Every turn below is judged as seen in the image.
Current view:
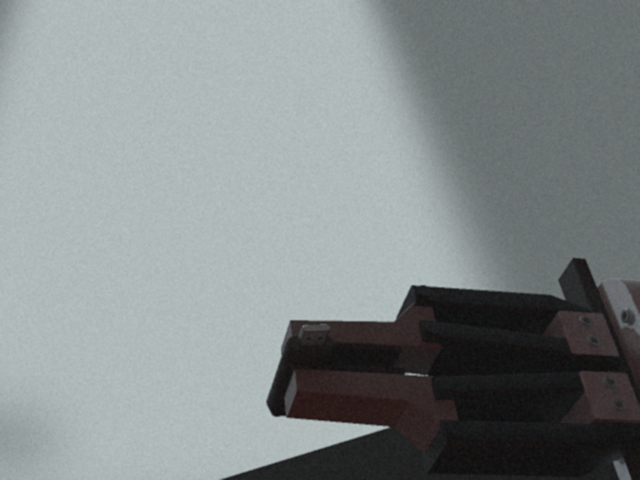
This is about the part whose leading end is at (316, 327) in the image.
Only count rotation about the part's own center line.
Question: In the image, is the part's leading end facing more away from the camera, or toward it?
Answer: toward

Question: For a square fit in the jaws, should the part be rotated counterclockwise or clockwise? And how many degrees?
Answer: clockwise, 6 deg
